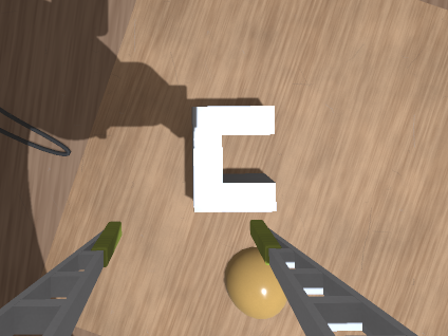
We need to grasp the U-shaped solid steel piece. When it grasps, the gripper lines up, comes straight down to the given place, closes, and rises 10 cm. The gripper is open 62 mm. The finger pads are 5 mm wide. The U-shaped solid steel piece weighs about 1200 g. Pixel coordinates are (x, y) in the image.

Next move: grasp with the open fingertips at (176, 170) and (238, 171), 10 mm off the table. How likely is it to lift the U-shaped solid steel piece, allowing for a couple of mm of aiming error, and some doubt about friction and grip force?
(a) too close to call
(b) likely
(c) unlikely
a
